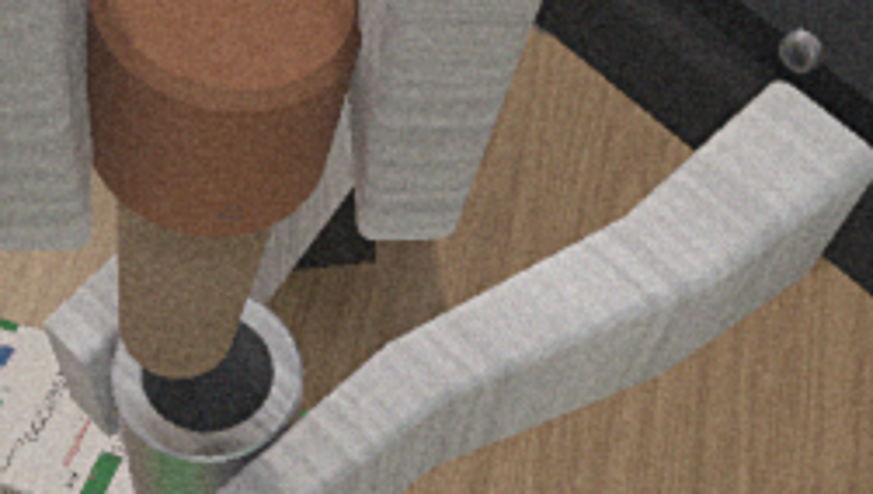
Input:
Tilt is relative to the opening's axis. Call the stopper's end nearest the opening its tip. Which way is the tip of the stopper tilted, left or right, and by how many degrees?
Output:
Left, 7 degrees

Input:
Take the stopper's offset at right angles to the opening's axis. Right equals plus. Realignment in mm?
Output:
2.8 mm
